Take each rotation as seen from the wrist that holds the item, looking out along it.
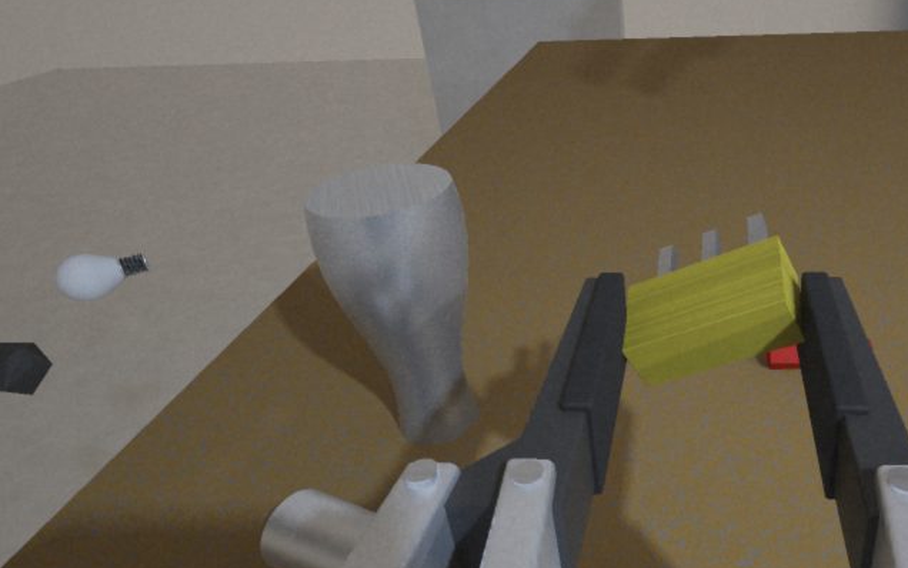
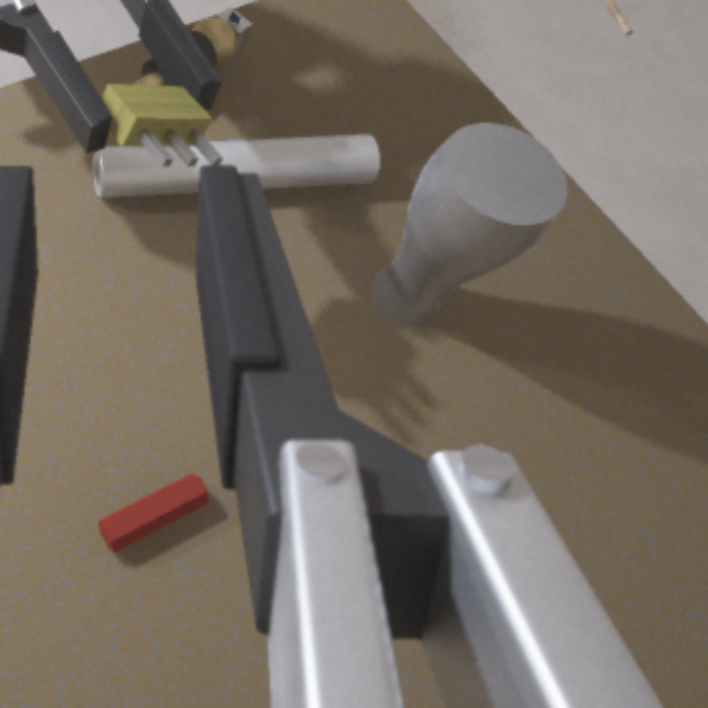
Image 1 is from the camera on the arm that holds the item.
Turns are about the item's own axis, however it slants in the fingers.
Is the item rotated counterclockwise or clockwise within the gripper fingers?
Counterclockwise
